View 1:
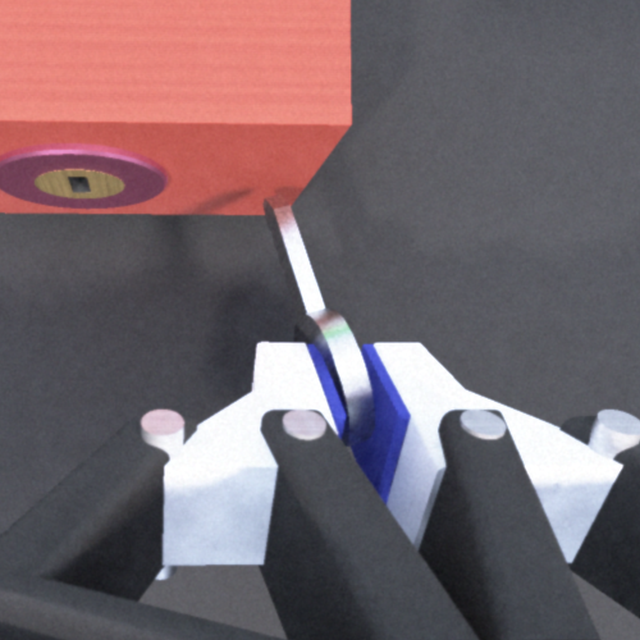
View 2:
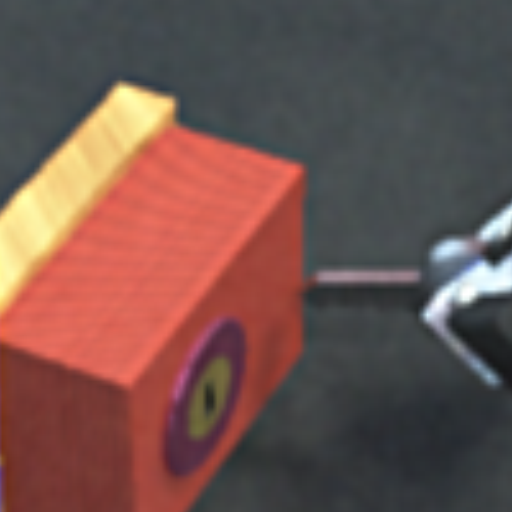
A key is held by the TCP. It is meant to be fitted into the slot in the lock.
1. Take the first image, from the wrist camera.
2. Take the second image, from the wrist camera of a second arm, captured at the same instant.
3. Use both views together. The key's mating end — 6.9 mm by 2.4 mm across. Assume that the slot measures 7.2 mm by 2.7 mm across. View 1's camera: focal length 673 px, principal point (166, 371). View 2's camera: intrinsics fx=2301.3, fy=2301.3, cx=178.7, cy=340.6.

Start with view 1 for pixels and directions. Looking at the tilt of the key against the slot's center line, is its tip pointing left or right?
left
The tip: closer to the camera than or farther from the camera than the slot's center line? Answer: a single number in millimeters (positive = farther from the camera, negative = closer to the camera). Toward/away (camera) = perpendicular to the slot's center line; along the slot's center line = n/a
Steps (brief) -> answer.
View 1: tip at (271, 199), slot at (79, 184)
View 2: tip at (302, 293), slot at (209, 398)
Let g be the gap along the axis, d the offset away from view 1's camera, and s the offset to the right in view 1
s ≈ 27.9 mm
In view 1 it looks 0.9 mm out along the axis: 0.95 g + 0.3 d - 0.04 s = 0.9
In view 2 it looks -20.3 mm across the axis (down is positive): 0.64 d - 0.77 s = -20.3
Solving: g = 1.5 mm, d = 1.8 mm
Answer: 1.8
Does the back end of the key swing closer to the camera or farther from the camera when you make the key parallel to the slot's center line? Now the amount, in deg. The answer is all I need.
farther, 9°
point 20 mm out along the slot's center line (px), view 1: (79, 322)
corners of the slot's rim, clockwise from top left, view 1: (67, 176), (87, 176), (91, 192), (73, 192)
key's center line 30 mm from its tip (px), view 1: (336, 393)
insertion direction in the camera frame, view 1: [0.00, -1.00, 0.04]
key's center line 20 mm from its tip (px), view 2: (429, 294)
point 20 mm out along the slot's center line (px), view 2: (331, 441)
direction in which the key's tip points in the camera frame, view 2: [-0.96, -0.02, 0.29]
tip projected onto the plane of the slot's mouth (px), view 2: (293, 290)
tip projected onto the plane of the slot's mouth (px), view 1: (271, 188)
